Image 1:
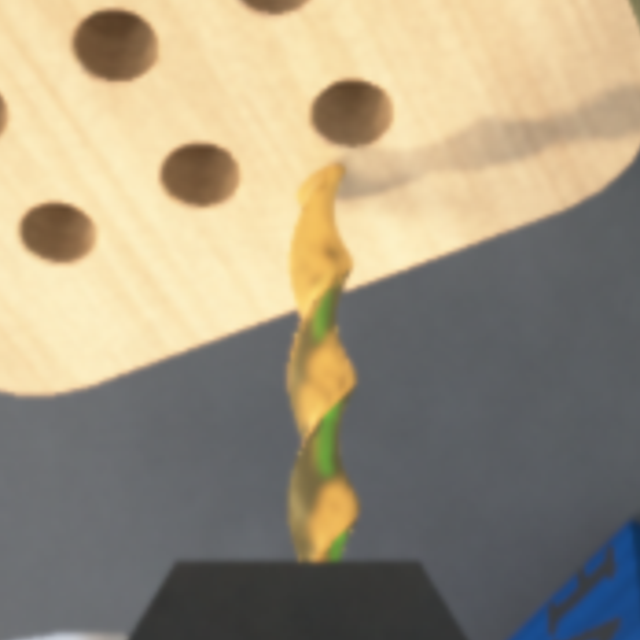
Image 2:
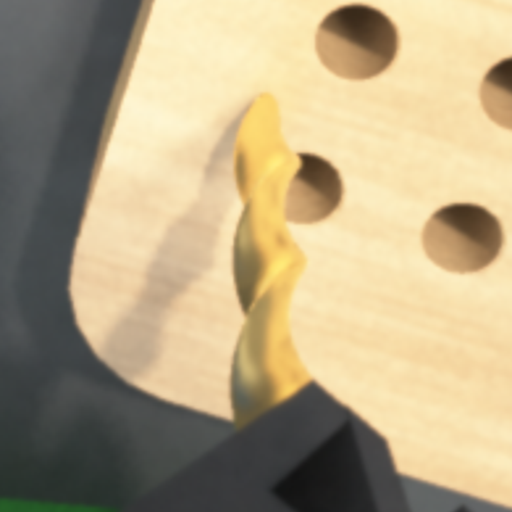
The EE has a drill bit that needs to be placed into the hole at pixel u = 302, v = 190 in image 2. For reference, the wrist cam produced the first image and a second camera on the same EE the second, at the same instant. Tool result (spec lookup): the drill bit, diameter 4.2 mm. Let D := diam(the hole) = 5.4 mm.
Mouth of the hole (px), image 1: [352, 115]
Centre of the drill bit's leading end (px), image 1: [320, 183]
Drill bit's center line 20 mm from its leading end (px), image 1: [323, 394]
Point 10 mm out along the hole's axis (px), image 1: [355, 219]
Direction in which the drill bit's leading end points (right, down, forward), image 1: [0.00, -0.80, 0.60]
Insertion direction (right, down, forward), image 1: [0.00, -0.81, 0.58]
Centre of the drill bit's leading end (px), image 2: [266, 121]
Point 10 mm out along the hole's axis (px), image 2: [306, 276]
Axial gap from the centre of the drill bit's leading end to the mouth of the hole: 0.2 mm
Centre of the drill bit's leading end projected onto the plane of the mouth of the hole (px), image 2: [266, 119]
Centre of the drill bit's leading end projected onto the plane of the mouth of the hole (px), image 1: [320, 181]
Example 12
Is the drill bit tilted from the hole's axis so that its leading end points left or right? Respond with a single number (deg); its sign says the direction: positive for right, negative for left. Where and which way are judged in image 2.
-1
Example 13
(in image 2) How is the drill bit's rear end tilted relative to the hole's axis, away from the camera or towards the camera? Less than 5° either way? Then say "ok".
ok
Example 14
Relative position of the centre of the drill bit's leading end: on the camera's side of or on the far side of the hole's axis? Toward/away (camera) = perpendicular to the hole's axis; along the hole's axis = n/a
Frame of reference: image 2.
Camera's side
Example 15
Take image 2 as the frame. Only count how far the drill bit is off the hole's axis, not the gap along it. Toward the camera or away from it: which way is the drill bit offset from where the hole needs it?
Toward
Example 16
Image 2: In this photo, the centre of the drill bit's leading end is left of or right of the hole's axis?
Left
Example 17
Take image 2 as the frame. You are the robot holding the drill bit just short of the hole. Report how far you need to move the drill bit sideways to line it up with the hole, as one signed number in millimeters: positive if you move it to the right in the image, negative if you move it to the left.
+2.3 mm
